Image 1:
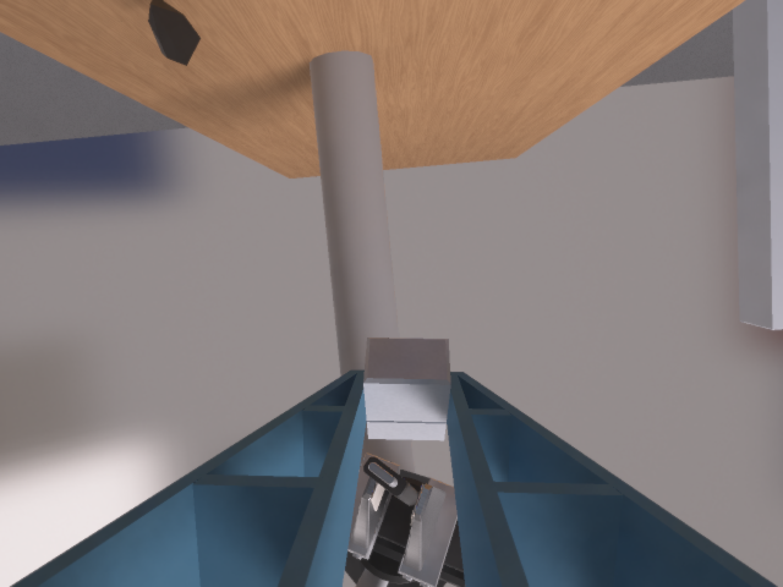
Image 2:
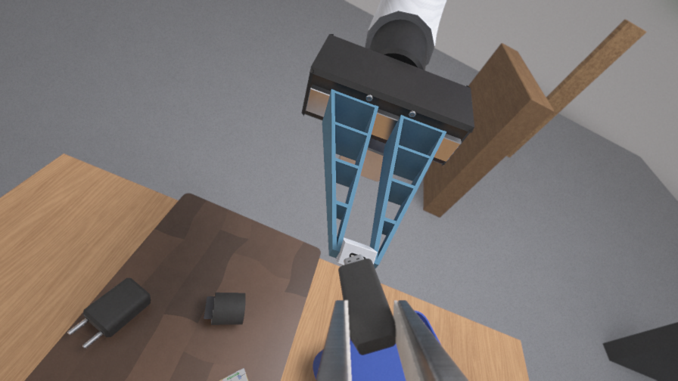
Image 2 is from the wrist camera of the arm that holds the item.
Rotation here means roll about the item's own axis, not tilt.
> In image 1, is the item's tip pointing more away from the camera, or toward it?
toward
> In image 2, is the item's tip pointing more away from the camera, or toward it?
away
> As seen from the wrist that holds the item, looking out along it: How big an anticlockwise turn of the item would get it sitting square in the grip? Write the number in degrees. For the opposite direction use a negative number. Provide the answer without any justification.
-15
